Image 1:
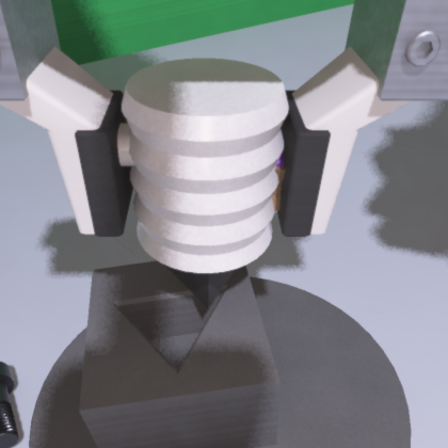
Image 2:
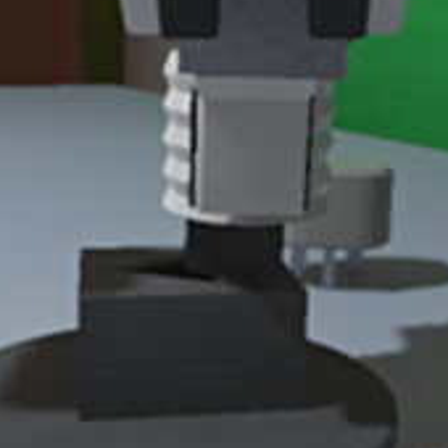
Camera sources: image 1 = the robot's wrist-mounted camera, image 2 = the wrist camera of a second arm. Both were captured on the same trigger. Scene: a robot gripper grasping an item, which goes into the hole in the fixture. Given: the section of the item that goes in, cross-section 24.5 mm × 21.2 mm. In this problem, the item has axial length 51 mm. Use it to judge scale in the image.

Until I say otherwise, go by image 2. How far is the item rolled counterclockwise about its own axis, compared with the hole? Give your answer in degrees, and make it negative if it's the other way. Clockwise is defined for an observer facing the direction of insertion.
-2

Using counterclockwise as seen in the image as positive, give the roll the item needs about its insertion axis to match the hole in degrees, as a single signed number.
2

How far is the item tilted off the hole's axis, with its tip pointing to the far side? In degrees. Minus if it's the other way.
5

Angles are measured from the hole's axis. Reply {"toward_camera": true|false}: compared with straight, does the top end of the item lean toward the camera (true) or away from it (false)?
{"toward_camera": true}

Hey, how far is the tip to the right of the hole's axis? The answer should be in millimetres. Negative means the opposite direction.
14.2

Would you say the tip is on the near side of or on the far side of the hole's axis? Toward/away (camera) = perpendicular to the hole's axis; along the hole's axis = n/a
near side

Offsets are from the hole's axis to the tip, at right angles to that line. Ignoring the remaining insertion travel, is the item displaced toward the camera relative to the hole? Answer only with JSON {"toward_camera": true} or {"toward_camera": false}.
{"toward_camera": true}
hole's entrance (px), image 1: (172, 317)
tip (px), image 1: (204, 276)
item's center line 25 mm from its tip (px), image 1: (204, 196)
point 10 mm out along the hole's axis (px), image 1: (166, 289)
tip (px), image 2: (244, 270)
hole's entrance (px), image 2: (185, 267)
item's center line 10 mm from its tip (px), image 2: (246, 230)
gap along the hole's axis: 1.7 mm
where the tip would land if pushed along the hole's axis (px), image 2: (244, 277)
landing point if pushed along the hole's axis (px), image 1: (204, 280)

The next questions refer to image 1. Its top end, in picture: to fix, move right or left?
left

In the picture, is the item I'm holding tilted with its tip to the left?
Yes
